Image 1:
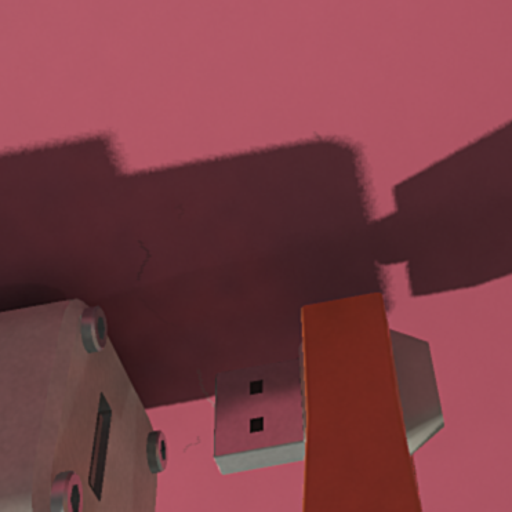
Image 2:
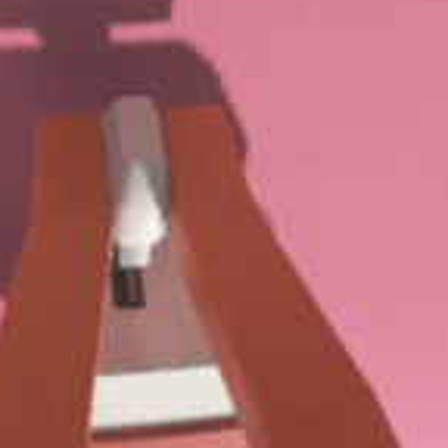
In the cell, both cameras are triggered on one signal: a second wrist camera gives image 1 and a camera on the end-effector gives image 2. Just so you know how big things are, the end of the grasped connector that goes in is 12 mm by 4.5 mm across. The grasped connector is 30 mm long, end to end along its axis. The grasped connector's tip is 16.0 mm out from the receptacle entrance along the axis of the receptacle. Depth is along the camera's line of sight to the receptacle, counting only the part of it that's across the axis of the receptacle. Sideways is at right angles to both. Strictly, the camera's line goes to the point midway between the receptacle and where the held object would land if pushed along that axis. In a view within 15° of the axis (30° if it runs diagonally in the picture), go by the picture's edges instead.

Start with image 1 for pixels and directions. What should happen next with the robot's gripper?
It's lined up and straight, so push it straight in.
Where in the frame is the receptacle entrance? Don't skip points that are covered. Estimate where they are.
[100, 444]
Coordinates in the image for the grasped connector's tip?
[218, 422]
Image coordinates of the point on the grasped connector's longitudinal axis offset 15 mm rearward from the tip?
[328, 402]
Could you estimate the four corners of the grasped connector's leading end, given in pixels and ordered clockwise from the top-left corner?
[215, 372], [222, 390], [221, 476], [212, 458]
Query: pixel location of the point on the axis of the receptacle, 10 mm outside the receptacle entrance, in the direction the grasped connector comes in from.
[173, 431]
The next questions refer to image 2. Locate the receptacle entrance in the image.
[126, 276]
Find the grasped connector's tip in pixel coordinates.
[129, 233]
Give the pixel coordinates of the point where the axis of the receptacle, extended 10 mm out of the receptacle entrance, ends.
[128, 250]
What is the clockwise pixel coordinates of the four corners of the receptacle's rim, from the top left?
[107, 244], [137, 242], [146, 308], [114, 310]
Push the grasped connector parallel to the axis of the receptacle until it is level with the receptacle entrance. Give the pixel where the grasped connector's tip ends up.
[125, 275]
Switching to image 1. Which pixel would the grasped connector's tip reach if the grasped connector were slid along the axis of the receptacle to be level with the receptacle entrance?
[100, 444]
